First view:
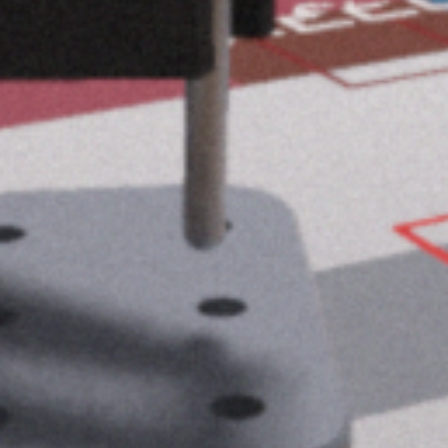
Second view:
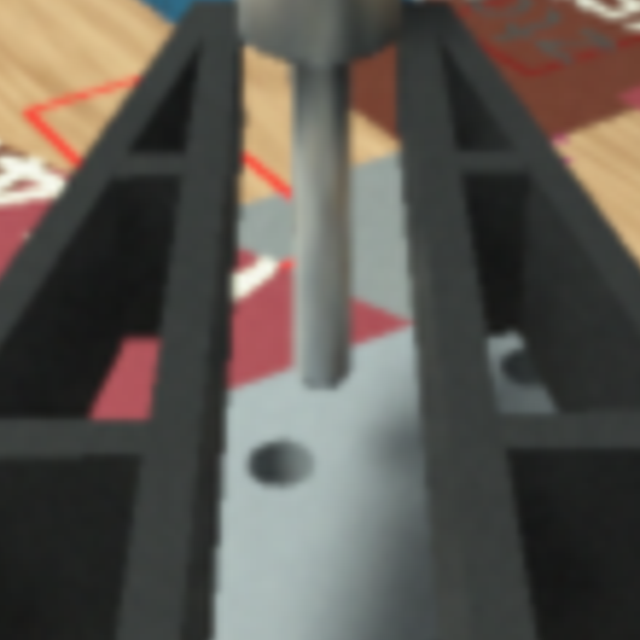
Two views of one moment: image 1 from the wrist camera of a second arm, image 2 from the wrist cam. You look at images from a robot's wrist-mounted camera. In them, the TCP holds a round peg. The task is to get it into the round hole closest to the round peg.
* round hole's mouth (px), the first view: (221, 307)
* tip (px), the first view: (203, 249)
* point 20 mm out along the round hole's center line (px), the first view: (219, 143)
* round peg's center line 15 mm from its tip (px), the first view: (205, 122)
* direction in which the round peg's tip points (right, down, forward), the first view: [0.01, 0.88, 0.48]
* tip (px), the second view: (324, 385)
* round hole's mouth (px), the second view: (281, 463)
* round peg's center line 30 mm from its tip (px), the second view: (320, 64)
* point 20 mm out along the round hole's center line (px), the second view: (276, 271)
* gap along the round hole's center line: 8.6 mm
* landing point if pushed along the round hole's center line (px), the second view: (324, 465)
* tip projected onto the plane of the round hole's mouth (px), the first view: (204, 318)

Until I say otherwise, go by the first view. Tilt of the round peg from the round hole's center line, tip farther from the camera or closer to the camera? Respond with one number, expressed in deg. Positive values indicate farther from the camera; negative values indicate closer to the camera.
1

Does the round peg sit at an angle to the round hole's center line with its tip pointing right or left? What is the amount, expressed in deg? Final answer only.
left, 2 degrees

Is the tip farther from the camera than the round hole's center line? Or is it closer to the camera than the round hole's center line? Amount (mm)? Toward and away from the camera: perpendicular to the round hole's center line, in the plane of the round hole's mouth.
closer, 3.3 mm

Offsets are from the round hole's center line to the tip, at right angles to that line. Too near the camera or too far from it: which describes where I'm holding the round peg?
Too near the camera.

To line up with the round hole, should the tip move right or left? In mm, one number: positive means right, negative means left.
2.0

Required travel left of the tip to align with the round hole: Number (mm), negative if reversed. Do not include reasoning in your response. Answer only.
-2.0
